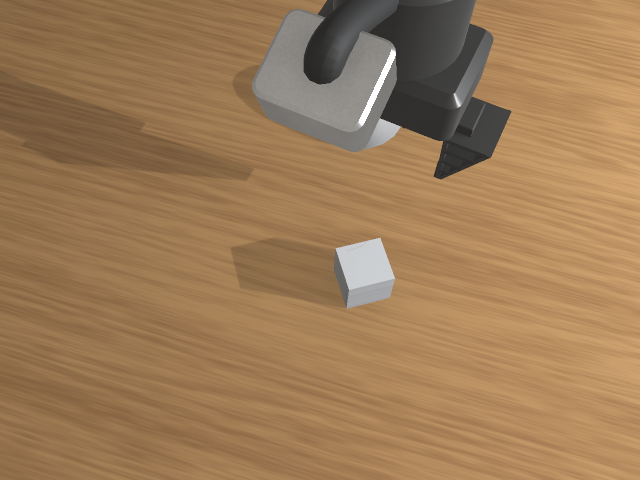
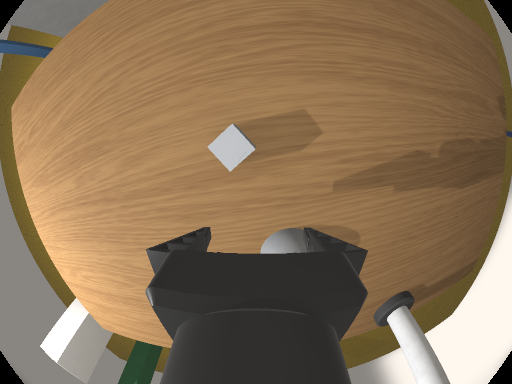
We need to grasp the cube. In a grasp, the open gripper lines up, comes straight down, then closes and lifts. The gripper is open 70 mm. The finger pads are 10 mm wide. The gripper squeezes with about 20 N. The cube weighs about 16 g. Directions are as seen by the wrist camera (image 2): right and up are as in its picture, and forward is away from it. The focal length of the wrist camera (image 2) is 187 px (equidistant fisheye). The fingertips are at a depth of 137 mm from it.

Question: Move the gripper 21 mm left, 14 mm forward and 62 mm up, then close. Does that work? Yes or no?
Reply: Yes

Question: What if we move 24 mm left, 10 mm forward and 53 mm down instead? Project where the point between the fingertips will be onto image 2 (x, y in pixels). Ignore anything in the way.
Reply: [229, 288]

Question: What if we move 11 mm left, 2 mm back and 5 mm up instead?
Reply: [241, 227]
